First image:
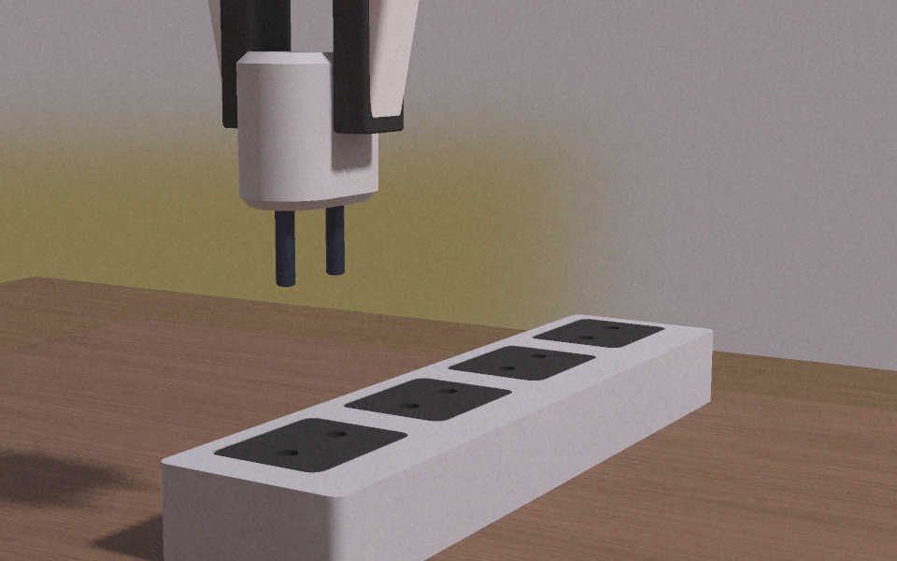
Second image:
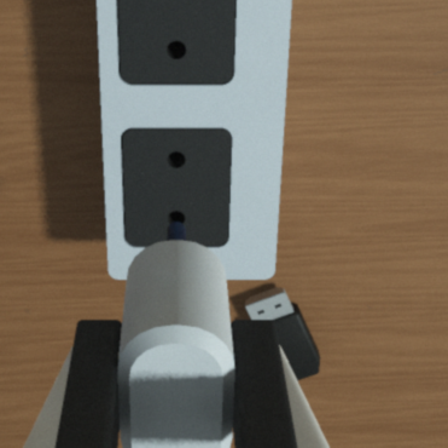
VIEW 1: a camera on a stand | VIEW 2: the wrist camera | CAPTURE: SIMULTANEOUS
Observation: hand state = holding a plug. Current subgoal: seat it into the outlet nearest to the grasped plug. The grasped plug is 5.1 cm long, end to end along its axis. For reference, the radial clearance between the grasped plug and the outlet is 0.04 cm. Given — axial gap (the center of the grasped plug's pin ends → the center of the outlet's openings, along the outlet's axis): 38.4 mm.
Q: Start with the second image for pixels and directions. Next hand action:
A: It's lined up and straight, so slide it straight in.
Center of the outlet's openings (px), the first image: [312, 443]
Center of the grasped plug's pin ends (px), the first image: [311, 279]
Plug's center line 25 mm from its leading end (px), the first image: [309, 170]
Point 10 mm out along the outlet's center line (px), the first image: [311, 401]
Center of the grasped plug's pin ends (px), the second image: [176, 262]
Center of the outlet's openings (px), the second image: [176, 189]
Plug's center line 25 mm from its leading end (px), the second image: [176, 325]
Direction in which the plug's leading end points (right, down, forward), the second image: [0.00, -0.43, 0.90]
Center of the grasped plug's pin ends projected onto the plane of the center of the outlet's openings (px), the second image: [176, 188]
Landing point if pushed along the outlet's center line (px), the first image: [312, 443]
